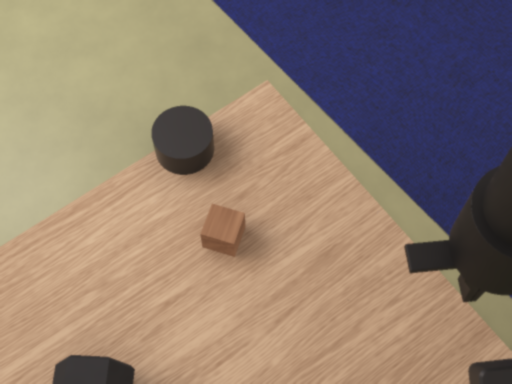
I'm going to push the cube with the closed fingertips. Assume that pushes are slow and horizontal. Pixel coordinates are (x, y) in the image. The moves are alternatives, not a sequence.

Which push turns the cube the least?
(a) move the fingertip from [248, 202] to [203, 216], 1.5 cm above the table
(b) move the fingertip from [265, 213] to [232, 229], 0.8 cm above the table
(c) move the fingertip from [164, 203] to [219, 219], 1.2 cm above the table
(b)

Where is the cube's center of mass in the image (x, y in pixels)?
[223, 230]
